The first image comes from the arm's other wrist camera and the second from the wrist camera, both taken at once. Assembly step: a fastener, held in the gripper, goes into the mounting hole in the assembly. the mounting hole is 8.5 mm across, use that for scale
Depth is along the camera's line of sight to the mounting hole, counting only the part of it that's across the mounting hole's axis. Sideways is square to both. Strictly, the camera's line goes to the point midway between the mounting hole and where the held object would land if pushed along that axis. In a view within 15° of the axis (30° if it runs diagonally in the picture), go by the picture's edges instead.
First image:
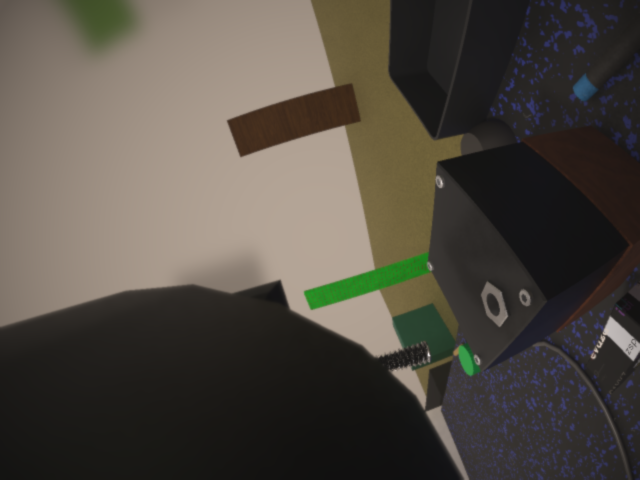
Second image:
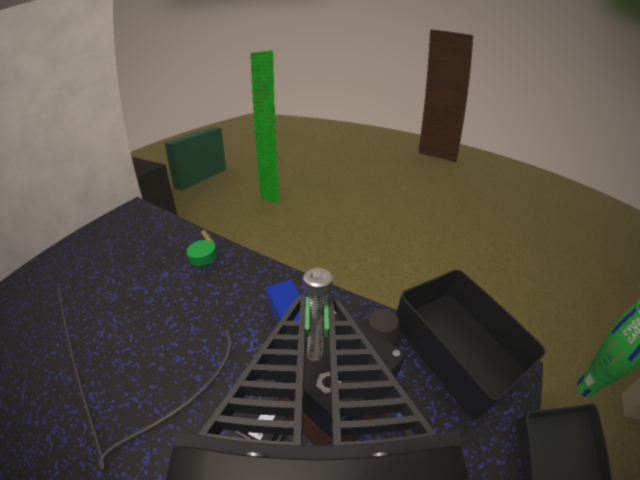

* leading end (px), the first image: [428, 351]
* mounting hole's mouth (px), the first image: [493, 304]
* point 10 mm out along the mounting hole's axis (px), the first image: [468, 315]
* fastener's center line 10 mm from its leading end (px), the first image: [399, 359]
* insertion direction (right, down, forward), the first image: [0.96, -0.29, -0.02]
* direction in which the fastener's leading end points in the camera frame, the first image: [0.96, -0.26, -0.09]
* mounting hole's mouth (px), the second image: [329, 381]
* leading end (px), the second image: [314, 355]
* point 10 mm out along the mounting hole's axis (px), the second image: [329, 374]
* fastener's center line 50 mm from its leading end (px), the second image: [317, 285]
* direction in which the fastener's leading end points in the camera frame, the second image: [-0.04, 0.86, 0.50]
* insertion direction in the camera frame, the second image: [-0.01, 0.82, 0.57]
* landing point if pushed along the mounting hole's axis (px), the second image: [315, 377]
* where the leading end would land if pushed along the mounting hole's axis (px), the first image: [491, 324]
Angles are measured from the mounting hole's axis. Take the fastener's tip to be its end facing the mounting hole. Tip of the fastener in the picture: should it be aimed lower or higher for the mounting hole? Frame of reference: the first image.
higher
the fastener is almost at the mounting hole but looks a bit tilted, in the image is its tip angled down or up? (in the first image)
its tip is angled down.
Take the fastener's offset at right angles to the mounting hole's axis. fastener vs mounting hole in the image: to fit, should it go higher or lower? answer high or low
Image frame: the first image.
high
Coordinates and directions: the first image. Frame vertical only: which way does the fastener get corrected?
Toward the top
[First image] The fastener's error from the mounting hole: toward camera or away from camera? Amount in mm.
Away from camera, 7 mm.
